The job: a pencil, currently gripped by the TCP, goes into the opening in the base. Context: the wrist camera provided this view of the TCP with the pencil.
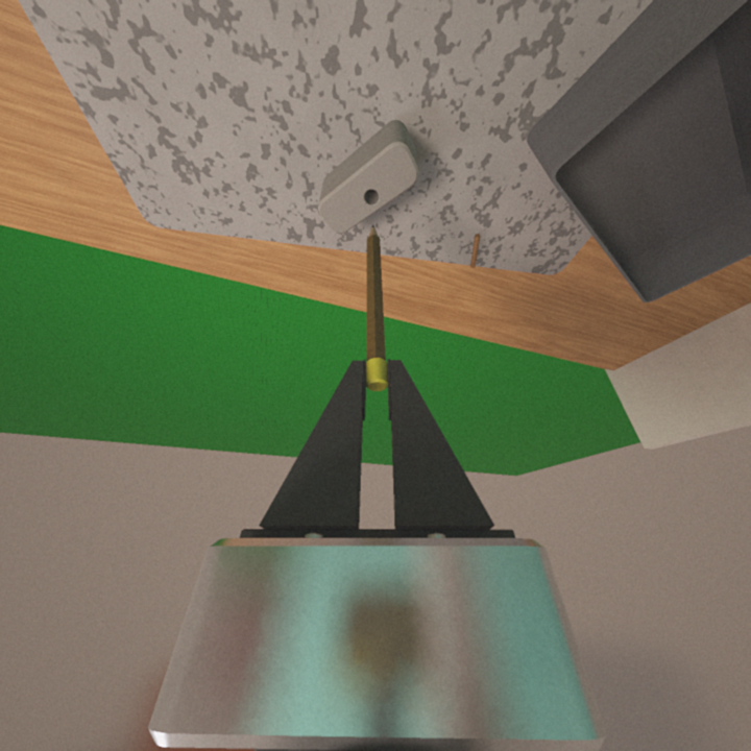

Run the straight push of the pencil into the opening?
No. Swing the pencil's rear end 2 degrees further from the camera, pivoting on its leading end. Shift the pencil 1.5 mm to the left. Then slide it straight in.

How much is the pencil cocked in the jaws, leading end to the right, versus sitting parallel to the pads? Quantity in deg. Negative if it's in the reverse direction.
-1

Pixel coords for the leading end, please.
[373, 225]

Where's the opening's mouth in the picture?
[371, 197]

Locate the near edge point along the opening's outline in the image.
[371, 189]

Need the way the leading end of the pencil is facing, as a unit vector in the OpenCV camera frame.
[-0.02, -0.84, 0.55]

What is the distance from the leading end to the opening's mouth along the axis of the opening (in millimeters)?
40.3

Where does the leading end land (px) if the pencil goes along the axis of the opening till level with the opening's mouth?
[373, 197]
